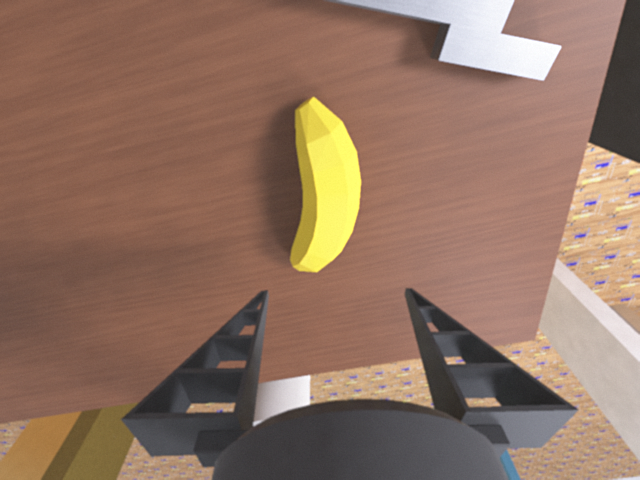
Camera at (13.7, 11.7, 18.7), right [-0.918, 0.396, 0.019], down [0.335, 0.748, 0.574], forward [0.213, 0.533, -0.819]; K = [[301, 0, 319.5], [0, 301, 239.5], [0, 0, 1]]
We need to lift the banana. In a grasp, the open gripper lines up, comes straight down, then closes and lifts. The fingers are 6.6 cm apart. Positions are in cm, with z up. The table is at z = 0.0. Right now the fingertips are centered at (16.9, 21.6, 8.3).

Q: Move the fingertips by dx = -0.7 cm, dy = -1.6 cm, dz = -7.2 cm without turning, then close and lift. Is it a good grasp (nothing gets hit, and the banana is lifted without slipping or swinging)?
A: Yes.

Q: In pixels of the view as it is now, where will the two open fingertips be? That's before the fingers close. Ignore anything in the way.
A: (279, 192) and (382, 191)
